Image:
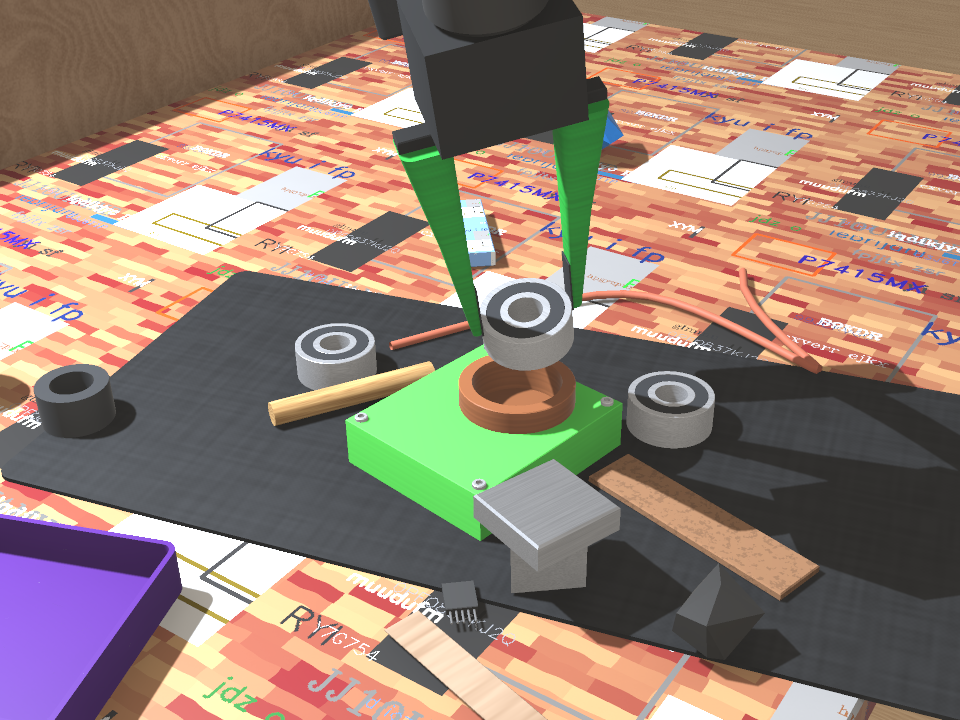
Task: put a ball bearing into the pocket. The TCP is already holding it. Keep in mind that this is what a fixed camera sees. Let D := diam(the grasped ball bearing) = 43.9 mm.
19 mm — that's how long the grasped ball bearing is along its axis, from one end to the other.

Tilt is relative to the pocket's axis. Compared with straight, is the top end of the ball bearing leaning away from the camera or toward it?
Toward

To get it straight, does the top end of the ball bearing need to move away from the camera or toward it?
Away

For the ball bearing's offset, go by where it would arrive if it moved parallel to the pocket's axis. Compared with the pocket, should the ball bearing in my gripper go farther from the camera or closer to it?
It should go closer to the camera.

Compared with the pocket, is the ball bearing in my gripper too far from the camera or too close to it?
It's too far from the camera.

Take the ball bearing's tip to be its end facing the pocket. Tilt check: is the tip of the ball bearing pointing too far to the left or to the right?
right

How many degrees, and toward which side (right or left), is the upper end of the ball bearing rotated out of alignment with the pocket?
5° to the left

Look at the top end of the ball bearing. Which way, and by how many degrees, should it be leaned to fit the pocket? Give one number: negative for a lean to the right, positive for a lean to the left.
-5°

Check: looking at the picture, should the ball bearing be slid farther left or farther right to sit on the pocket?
Farther left
